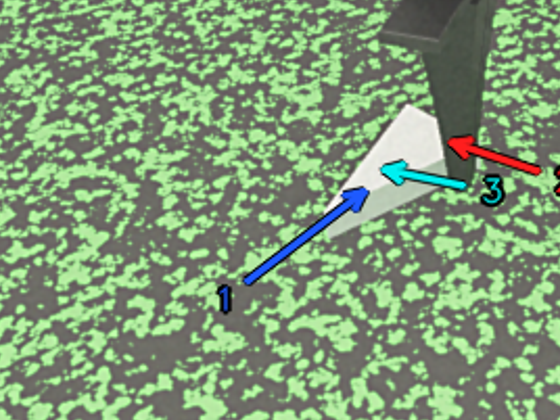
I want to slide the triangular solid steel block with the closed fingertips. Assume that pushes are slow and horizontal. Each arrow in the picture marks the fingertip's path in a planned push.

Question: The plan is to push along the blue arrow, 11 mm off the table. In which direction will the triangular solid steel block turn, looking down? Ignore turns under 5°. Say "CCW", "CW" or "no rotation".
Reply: no rotation
